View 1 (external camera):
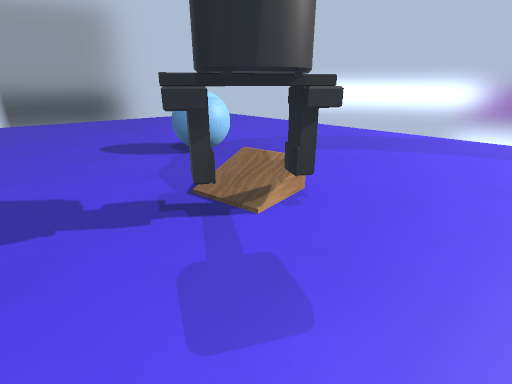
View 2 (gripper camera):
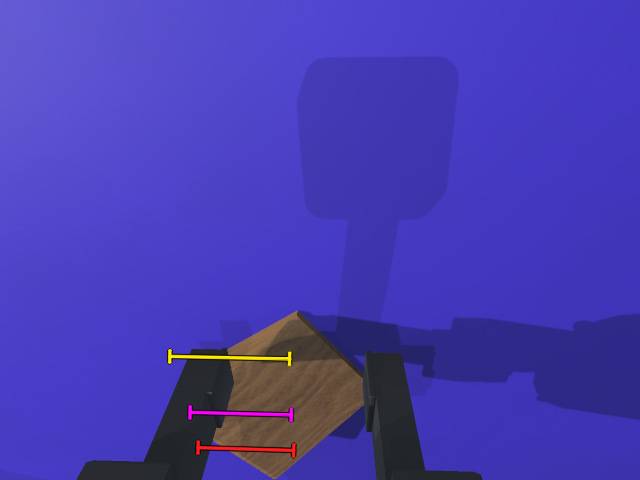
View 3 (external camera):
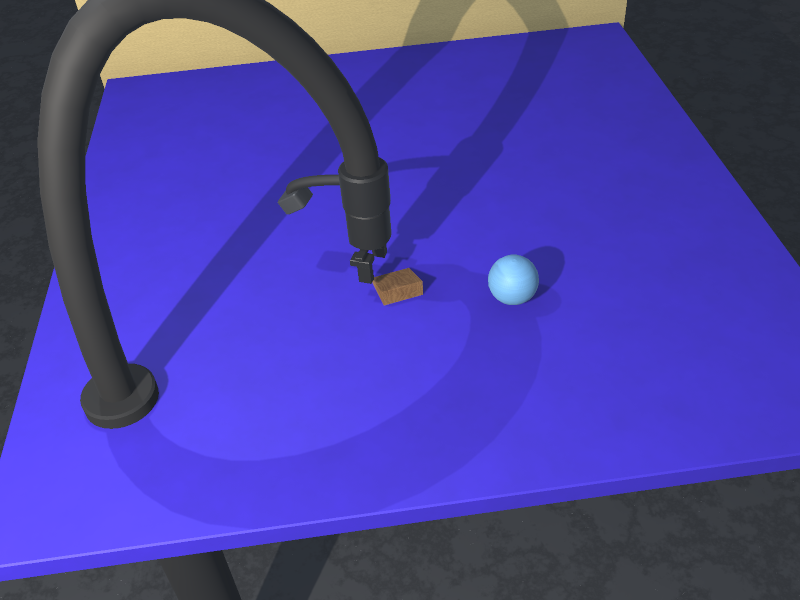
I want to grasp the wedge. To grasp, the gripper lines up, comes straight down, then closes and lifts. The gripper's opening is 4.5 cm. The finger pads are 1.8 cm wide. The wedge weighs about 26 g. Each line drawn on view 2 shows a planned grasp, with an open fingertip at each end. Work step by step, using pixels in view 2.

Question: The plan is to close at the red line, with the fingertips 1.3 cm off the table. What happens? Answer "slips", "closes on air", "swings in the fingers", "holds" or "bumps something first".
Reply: Open fingertips: [198, 447] and [293, 450]
Way in: a finger hits the wedge at [292, 464].
Answer: bumps something first
